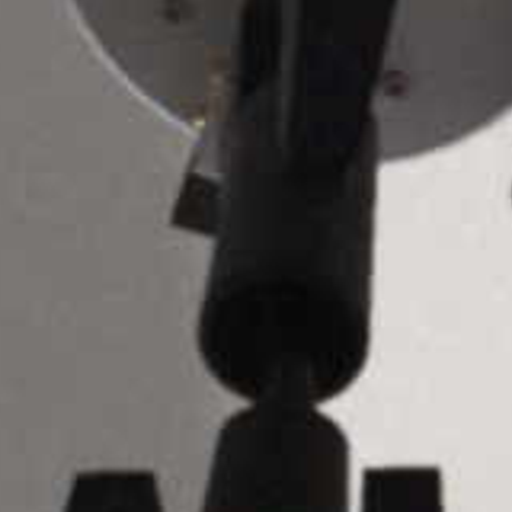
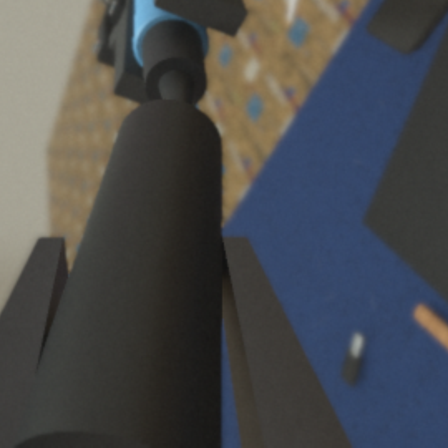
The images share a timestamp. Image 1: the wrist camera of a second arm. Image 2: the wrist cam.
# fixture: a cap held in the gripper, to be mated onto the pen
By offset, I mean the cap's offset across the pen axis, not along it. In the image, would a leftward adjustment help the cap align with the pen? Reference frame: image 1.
No
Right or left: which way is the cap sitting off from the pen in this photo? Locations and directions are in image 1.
left
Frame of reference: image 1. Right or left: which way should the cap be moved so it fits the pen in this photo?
right
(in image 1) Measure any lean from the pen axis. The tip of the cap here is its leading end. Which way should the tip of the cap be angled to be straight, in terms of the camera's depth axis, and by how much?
Away from the camera, 9°
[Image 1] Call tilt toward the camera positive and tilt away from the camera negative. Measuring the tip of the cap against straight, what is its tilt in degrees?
+9°
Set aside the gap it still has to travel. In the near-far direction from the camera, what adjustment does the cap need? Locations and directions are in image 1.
Move it nearer the camera.
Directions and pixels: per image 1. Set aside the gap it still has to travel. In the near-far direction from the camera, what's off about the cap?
It's too far from the camera.
